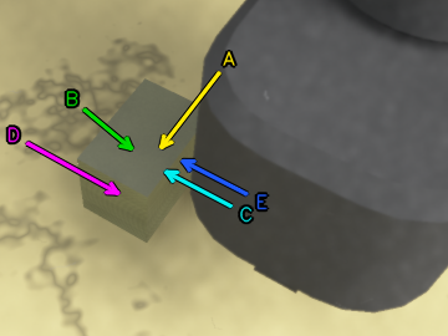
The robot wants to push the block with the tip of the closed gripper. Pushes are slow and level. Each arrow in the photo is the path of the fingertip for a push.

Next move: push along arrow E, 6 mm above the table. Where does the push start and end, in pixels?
From (246, 193) to (183, 161)

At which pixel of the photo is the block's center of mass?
(145, 160)

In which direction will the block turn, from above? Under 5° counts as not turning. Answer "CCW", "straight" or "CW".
CCW
